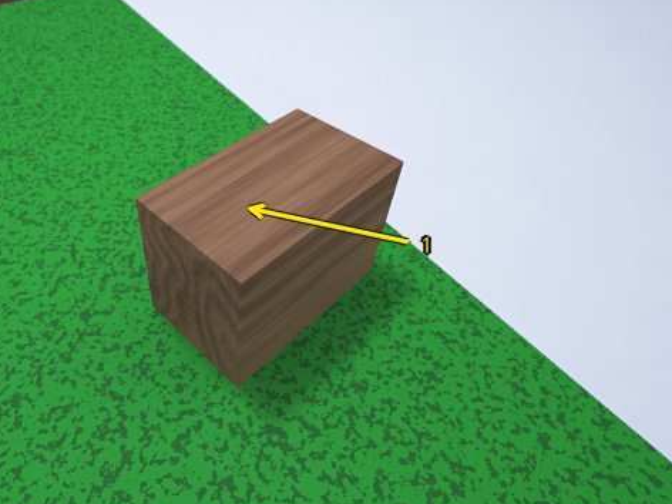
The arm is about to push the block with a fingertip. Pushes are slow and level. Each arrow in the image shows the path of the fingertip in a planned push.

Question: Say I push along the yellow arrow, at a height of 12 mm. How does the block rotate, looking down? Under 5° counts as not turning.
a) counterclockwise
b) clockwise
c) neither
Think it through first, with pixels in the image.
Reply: The push goes from (407, 241) to (250, 208).
In the image, it goes mostly left.
The center of mass is at (269, 238). Projected to the push's height, it's at (266, 268).
The push's line passes above the center of mass.
Pushing left, above the center of mass, turns it counterclockwise.
Answer: a
